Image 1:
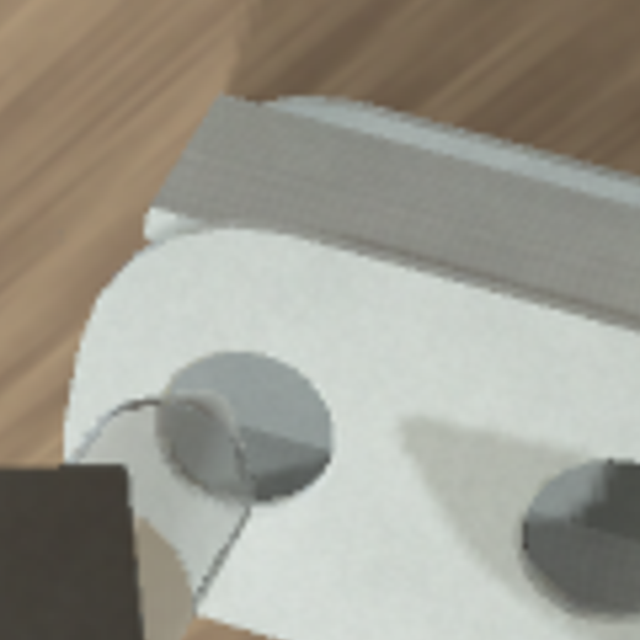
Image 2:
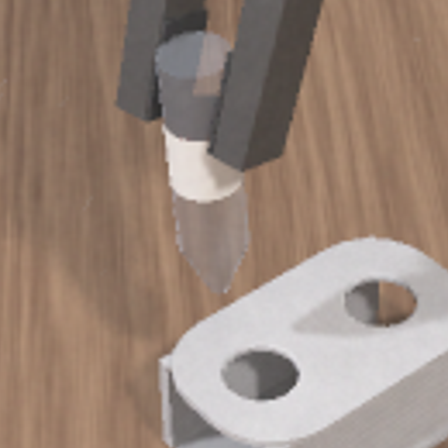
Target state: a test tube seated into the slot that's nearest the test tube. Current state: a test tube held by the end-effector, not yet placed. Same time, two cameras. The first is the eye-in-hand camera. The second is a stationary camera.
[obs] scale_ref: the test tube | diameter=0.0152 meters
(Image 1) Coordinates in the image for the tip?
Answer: (209,409)

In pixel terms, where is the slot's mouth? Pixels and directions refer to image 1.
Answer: (245,434)

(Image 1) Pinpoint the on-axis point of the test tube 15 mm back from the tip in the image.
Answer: (159,490)

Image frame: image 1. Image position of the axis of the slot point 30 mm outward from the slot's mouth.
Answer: (164,606)

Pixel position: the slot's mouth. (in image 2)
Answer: (261,371)

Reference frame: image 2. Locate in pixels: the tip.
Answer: (218,288)

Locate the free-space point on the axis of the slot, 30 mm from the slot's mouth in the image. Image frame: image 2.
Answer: (260,271)

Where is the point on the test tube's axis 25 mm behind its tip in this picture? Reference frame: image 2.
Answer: (209,200)

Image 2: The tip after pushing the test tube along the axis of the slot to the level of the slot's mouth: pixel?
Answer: (220,345)

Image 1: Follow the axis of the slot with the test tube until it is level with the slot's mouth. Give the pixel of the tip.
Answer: (256,317)

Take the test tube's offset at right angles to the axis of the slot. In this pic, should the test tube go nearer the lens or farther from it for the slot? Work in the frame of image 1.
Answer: Farther

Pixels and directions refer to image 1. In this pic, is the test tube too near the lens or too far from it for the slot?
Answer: Too near

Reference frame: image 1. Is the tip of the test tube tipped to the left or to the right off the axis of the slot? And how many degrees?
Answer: 3° right
